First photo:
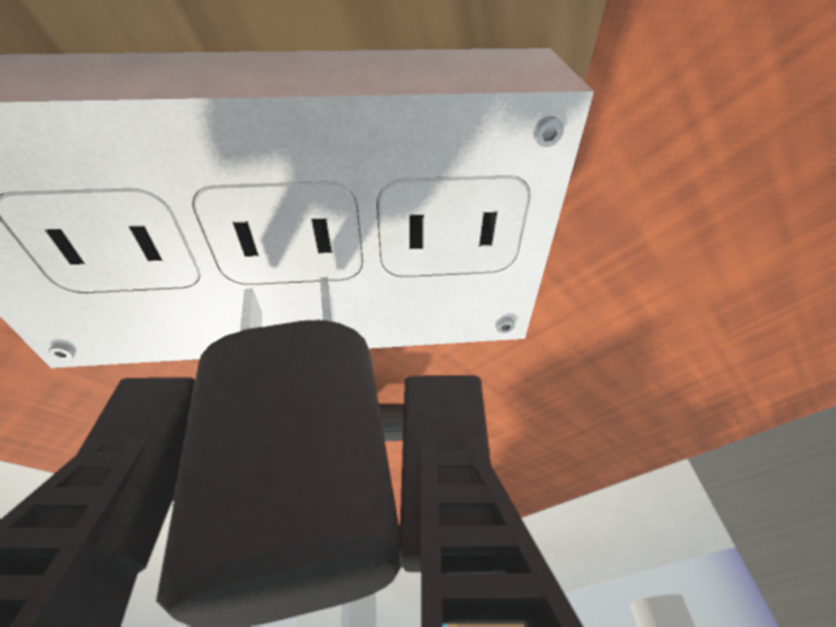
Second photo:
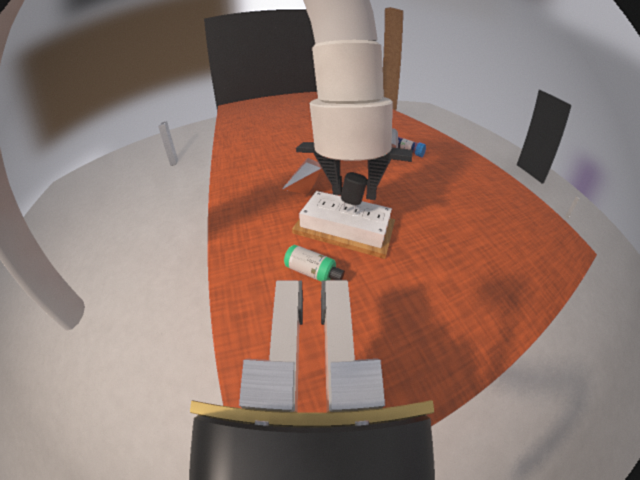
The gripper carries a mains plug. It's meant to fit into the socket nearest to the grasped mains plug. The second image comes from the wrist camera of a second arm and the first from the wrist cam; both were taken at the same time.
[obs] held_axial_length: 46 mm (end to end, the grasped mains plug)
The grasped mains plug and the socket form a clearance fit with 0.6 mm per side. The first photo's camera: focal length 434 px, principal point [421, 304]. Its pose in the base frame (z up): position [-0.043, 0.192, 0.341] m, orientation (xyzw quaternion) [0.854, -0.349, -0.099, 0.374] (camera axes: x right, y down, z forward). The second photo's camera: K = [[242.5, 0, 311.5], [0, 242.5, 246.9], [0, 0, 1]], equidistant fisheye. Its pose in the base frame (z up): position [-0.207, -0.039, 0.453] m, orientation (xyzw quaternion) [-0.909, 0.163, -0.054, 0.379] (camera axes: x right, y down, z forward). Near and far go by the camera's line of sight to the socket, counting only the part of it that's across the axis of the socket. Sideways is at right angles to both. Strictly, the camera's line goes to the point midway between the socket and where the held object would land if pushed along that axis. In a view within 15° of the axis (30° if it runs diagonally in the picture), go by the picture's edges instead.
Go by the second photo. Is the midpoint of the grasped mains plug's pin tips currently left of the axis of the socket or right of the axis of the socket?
left

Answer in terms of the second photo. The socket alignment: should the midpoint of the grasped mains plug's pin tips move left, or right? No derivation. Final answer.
right

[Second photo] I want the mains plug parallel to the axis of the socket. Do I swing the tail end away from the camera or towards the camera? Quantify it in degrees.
away, 2°

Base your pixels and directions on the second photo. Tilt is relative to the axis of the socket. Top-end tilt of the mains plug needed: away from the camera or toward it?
The top end needs tilting 2° away from the camera.

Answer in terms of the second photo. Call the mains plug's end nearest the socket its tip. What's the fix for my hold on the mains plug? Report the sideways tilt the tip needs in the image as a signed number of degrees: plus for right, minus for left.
7°

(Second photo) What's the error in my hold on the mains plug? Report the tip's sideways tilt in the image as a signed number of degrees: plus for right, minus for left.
-7°

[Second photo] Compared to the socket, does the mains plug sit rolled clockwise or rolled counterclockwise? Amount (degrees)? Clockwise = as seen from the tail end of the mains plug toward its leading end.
counterclockwise, 1°

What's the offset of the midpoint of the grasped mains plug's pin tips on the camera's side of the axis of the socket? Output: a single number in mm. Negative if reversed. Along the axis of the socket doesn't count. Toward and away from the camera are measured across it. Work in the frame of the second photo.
8.6

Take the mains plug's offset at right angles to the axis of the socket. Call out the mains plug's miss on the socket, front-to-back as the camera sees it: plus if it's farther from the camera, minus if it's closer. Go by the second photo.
-8.6 mm
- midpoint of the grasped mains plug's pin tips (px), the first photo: [290, 293]
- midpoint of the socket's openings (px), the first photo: [284, 238]
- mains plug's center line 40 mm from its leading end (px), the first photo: [291, 531]
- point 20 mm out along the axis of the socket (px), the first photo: [265, 324]
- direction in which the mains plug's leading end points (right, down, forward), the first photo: [-0.21, -0.70, 0.68]
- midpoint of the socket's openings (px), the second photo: [350, 209]
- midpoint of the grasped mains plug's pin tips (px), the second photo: [348, 210]
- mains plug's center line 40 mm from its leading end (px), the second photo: [355, 182]
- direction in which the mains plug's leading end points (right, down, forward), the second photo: [-0.08, 0.67, 0.74]
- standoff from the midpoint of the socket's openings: 4.5 mm
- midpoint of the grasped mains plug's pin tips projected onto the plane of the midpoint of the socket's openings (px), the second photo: [348, 213]
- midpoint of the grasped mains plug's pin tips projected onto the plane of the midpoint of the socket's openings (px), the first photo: [293, 277]
